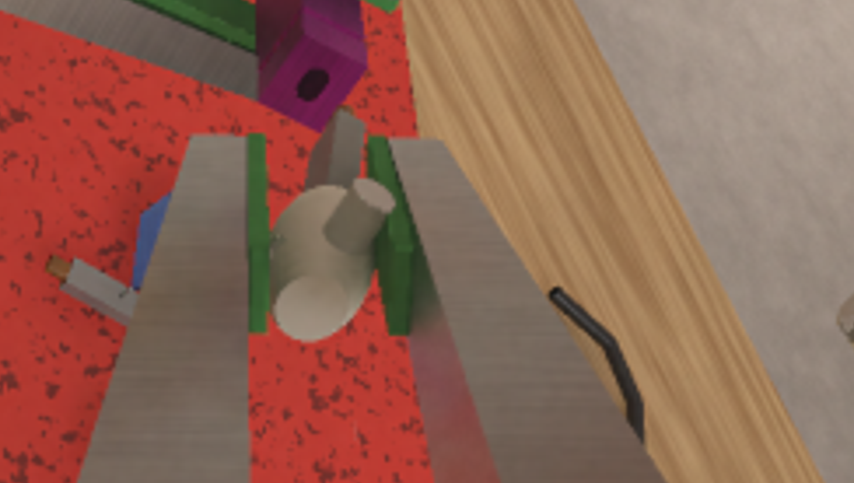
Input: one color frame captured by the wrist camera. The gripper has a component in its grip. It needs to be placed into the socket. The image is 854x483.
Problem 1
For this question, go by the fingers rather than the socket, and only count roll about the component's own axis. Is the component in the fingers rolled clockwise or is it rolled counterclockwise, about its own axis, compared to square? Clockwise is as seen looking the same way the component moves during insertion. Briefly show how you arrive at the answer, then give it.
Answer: Across its tip, its midline runs from (331, 113) to (349, 123)
Square in the fingers, that would run from (330, 118) to (351, 119)
So it's rolled about 27° clockwise
So: clockwise
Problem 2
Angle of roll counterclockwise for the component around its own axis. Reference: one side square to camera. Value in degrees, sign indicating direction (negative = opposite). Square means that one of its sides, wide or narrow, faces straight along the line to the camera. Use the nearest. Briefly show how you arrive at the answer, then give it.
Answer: Across its tip, its midline runs from (331, 113) to (349, 123)
Square to the camera, that would run from (330, 117) to (351, 120)
So it's rolled about 22° clockwise
So: -22
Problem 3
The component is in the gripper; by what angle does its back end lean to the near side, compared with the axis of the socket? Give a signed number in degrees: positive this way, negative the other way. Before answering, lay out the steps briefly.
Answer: Tip at (340, 118)
30 mm back along its center line: (319, 255)
If it were straight, that would be at (354, 276)
The difference has a component of 21.7 px to the near side
At about 7.71 px/mm, that's 21.7 / 7.71 = 2.8 mm
Its back end leans asin(2.8 / 30) = 5° that way, so its tip points to the far side
So: 5
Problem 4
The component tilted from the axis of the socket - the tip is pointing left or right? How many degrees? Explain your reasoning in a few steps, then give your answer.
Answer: Tip at (340, 118)
30 mm back along its center line: (319, 255)
If it were straight, that would be at (354, 276)
The difference has a component of 33.2 px left
At about 9.77 px/mm, that's 33.2 / 9.77 = 3.4 mm
Its back end leans asin(3.4 / 30) = 7° that way, so its tip points right
So: right, 7°
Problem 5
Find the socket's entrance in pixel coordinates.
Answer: (312, 84)
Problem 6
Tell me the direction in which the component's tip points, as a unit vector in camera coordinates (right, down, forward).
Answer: [0.09, -0.48, 0.87]
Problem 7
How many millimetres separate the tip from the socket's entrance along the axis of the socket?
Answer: 6.5 mm
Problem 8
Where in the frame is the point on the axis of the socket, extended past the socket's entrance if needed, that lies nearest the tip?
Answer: (314, 113)
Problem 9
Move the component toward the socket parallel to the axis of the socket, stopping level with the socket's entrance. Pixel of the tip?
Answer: (338, 89)
